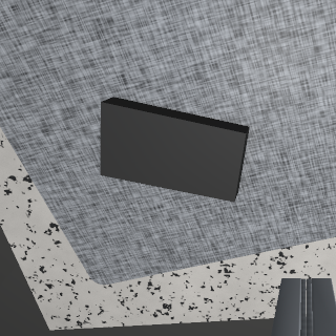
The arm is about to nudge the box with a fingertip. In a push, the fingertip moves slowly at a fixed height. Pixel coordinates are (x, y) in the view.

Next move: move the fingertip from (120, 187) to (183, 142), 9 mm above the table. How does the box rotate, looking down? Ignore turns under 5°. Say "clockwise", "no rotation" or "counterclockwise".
clockwise
